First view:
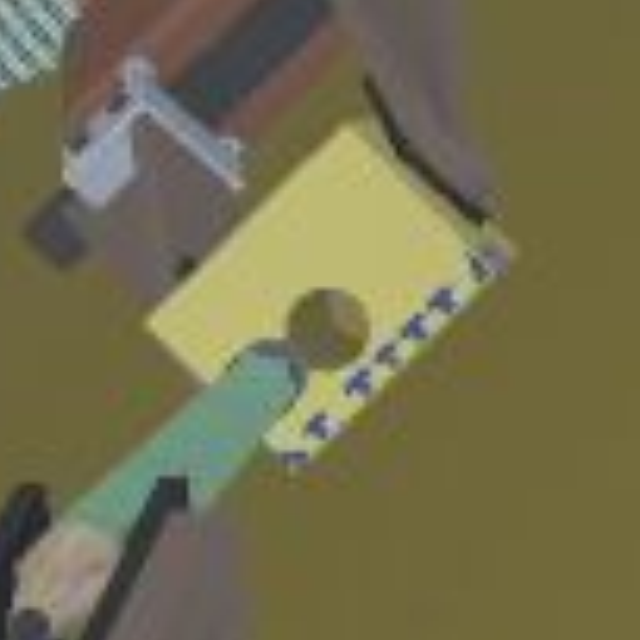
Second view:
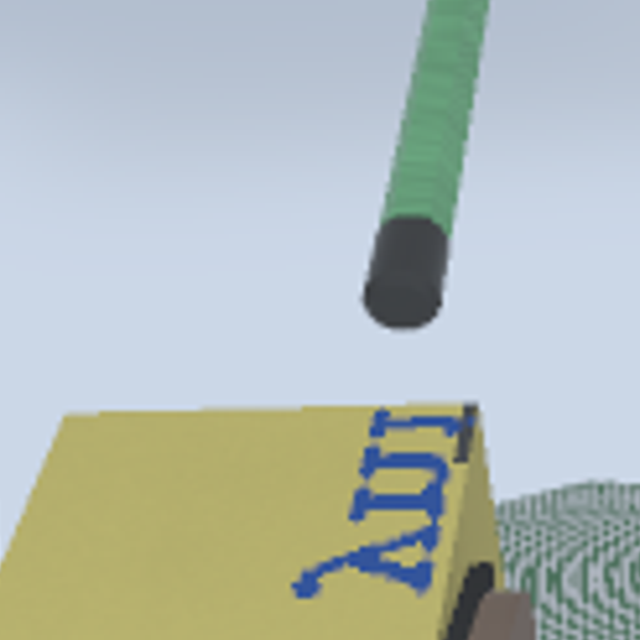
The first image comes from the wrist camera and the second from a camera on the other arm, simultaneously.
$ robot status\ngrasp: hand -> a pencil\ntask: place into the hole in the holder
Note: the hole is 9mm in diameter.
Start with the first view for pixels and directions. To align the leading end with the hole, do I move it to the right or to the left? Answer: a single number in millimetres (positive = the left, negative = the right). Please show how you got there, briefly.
Leading end at x=273, y=373, hole at x=327, y=330
Gap along the axis ≈ 28.9 mm
Pushed straight in, it lands at x=320, y=338
Its miss has a component of 6.5 px to the left
Scale that way ≈ 9.48 px/mm
Offset = 6.5 / 9.48 = 0.7 mm
Answer: -0.7
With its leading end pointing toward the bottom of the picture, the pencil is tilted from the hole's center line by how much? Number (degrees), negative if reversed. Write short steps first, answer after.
Leading end at x=273, y=373
50 mm back along its center line: x=191, y=458
If it were straight, that would be at x=152, y=460
The difference has a component of 1.7 px toward the top of the picture
At about 13.62 px/mm, that's 1.7 / 13.62 = 0.1 mm
Its rear end leans asin(0.1 / 50) = 0° that way
Answer: 0
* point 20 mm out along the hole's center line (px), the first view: x=296, y=352
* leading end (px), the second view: x=400, y=307
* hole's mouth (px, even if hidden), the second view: x=330, y=539
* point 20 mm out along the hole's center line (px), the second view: x=372, y=371
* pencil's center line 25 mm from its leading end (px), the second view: x=429, y=158
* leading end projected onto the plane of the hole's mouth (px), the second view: x=345, y=540
